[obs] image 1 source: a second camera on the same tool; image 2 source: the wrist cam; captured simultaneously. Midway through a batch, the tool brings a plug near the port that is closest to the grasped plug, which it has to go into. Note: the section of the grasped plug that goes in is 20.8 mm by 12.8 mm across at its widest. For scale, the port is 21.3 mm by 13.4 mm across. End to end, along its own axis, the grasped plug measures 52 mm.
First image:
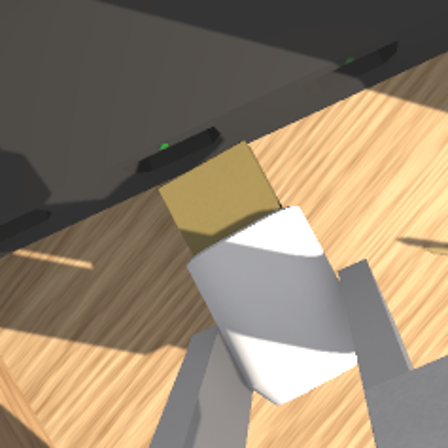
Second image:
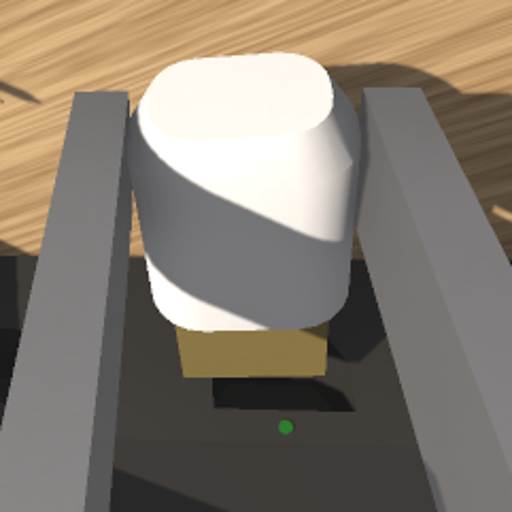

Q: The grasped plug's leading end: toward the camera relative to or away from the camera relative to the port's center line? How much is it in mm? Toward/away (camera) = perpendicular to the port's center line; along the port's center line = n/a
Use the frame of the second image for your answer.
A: Away, 1.1 mm
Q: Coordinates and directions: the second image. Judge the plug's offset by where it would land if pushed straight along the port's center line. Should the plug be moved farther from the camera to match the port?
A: No
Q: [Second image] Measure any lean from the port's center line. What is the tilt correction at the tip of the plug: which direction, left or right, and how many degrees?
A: Left, 4°
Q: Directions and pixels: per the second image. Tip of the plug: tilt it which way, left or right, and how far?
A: 4° to the left
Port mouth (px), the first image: (175, 152)
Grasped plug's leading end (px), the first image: (207, 168)
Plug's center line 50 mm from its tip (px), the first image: (316, 373)
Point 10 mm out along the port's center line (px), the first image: (193, 194)
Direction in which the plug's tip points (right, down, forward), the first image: [-0.47, -0.88, 0.10]
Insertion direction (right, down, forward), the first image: [-0.40, -0.91, 0.09]
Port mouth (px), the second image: (280, 370)
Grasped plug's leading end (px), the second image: (251, 340)
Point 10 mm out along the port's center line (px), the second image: (285, 336)
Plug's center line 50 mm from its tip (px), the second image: (238, 107)
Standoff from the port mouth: 5.6 mm
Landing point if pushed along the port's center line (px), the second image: (249, 358)
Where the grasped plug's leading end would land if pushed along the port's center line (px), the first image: (197, 145)
